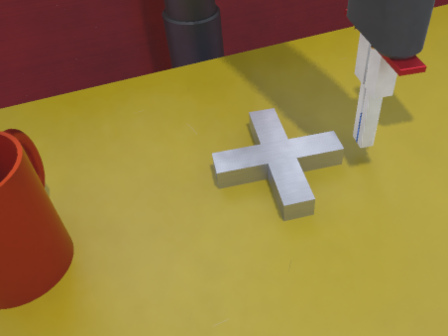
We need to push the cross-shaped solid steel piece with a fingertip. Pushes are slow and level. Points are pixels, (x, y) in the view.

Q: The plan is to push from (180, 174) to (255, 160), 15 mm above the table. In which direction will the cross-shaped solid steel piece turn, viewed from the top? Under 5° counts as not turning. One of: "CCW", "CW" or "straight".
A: straight
